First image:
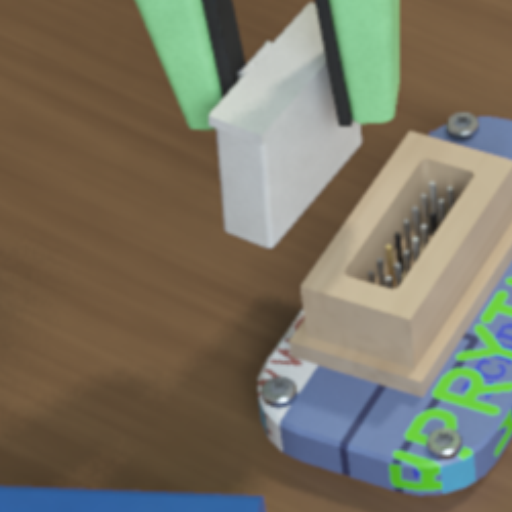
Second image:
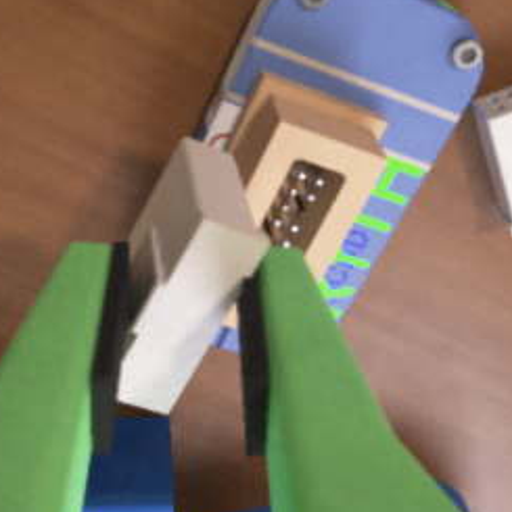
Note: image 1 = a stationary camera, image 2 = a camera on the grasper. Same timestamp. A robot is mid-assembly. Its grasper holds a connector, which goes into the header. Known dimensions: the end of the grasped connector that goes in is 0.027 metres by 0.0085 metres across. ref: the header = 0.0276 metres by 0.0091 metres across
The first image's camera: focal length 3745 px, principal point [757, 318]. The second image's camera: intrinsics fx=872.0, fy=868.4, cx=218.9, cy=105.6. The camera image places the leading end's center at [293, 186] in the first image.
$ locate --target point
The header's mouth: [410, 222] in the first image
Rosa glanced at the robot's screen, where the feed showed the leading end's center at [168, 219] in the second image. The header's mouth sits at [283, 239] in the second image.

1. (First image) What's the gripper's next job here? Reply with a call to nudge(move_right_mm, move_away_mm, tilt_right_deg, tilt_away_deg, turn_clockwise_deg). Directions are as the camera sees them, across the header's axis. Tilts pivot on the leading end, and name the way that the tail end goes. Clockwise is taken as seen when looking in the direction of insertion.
nudge(16.8, -8.3, -3, 0, -4)
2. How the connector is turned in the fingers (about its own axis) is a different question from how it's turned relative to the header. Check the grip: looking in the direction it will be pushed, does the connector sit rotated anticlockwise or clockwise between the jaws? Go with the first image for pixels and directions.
It sits rotated clockwise between the jaws.
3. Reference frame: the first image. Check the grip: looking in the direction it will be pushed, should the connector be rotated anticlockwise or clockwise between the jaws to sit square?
It should be rotated anticlockwise between the jaws.
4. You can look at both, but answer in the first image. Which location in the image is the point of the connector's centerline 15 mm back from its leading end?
[289, 113]
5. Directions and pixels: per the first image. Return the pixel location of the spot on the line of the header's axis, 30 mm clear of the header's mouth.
[395, 75]
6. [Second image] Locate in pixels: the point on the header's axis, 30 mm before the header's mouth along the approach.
[320, 371]
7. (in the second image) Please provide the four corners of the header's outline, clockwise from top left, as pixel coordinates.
[295, 156], [348, 175], [272, 314], [221, 299]
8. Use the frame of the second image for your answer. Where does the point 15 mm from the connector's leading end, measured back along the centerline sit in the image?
[178, 278]
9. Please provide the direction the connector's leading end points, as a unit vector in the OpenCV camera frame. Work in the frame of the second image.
[-0.13, -0.41, 0.90]
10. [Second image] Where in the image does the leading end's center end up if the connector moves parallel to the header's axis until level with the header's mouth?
[168, 211]
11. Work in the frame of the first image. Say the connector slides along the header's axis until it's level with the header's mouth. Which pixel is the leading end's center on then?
[295, 197]
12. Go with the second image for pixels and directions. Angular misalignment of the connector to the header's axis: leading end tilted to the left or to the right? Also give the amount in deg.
3 deg left
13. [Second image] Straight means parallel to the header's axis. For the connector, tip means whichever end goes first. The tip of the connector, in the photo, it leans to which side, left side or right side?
left
